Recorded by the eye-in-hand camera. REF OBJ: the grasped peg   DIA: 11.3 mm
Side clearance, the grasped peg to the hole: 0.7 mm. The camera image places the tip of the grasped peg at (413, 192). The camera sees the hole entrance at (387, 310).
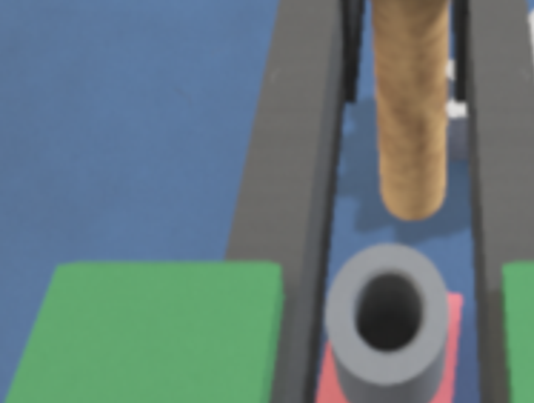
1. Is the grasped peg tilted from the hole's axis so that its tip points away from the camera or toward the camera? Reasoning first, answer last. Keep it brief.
If it were straight, the grasped peg would be seen about 21° from end-on
It's seen about 26° from end-on
Its top leans 26 - 21 = 5° away from the camera, so its tip points toward the camera
Answer: Toward
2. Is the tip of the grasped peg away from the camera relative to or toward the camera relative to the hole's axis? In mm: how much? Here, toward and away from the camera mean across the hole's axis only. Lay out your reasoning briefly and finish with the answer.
Tip at (413, 192), hole at (387, 310)
Gap along the axis ≈ 18.0 mm
Pushed straight in, it lands at (413, 230)
Its miss has a component of 78.9 px away from the camera
Scale that way ≈ 5.9 px/mm
Offset = 78.9 / 5.9 = 13.4 mm
Answer: Away, 13.4 mm
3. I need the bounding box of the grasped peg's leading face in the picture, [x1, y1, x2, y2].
[389, 169, 436, 216]
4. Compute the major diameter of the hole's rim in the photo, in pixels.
80 px
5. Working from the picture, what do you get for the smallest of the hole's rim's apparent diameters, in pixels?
70 px
